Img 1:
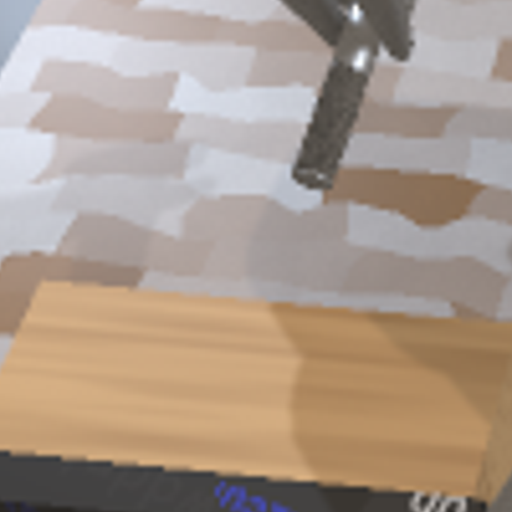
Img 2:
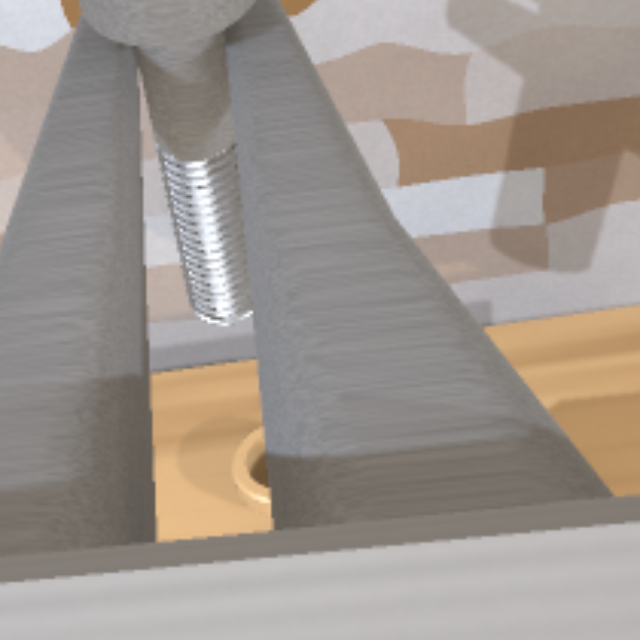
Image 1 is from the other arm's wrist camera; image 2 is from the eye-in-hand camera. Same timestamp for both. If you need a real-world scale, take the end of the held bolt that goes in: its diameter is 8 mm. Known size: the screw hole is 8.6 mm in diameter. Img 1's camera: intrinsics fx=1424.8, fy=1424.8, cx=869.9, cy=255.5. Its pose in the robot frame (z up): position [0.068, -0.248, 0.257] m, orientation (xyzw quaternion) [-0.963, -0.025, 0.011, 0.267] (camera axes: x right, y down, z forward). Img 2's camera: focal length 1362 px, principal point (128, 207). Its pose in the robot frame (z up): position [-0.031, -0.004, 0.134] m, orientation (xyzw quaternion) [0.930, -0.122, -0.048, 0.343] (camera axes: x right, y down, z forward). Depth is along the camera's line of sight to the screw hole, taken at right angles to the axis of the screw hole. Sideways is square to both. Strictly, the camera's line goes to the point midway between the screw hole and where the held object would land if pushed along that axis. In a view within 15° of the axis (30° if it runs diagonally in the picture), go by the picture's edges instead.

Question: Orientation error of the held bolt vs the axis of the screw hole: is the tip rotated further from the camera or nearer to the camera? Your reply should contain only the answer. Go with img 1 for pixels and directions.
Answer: further
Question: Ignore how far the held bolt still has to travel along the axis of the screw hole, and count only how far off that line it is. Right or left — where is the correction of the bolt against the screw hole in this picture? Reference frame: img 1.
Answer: Right
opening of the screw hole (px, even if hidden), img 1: (275, 319)
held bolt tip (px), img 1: (311, 181)
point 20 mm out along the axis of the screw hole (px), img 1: (309, 225)
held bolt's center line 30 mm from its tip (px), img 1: (357, 49)
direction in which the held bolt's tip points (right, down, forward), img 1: [-0.15, 0.90, -0.41]
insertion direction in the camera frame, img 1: [-0.11, 0.85, -0.51]
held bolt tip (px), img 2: (226, 297)
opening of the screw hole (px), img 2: (281, 459)
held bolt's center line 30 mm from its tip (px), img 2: (187, 83)
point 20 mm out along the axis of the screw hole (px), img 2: (256, 343)
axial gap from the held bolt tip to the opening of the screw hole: 28.9 mm
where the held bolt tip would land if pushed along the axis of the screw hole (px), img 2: (266, 470)
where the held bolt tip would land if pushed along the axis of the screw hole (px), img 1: (262, 314)
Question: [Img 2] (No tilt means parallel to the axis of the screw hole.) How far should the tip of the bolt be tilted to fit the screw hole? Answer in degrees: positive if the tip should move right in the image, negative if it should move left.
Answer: +1.8°
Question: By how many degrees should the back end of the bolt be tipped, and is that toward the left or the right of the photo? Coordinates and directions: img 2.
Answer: 1.8°, toward the left.
